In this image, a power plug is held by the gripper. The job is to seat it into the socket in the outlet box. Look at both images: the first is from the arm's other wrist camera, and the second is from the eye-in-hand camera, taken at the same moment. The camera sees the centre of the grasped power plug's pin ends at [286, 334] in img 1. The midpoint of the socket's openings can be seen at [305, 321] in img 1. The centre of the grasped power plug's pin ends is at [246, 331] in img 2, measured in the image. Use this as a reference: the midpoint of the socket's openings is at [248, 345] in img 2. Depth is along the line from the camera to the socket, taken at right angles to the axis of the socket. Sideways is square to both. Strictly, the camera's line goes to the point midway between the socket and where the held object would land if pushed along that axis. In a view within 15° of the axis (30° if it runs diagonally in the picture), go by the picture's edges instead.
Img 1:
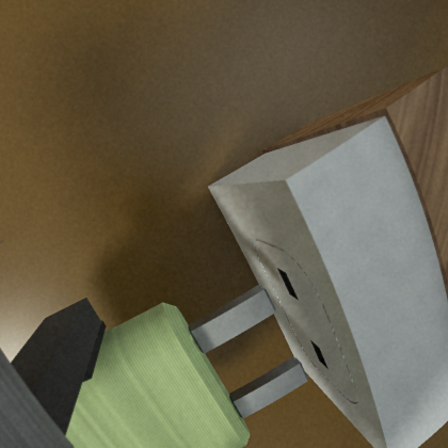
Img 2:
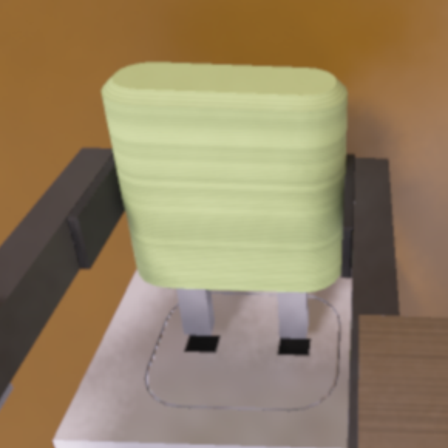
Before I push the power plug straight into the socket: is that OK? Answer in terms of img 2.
Not yet. Shift the power plug 1 mm away from the viewer. Then push it straight in.
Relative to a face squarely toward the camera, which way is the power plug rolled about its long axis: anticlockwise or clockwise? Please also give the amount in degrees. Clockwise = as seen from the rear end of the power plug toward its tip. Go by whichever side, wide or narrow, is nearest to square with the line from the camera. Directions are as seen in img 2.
13.2 degrees clockwise
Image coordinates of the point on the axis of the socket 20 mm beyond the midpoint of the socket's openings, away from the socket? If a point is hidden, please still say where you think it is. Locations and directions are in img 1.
[231, 365]
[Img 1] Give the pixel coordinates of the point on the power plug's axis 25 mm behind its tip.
[191, 388]
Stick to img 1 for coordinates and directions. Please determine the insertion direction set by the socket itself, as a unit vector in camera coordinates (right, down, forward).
[0.87, -0.49, 0.00]
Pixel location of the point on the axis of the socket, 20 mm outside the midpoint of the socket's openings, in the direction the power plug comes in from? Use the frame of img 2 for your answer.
[243, 282]
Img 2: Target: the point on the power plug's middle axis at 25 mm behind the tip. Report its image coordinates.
[239, 248]
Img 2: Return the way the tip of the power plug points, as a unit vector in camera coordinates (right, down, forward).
[-0.04, 0.86, 0.51]
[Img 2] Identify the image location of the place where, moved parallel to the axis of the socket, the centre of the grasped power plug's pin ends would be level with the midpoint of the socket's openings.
[248, 347]
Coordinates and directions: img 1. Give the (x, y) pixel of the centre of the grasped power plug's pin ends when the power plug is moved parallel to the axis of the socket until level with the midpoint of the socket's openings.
[306, 322]
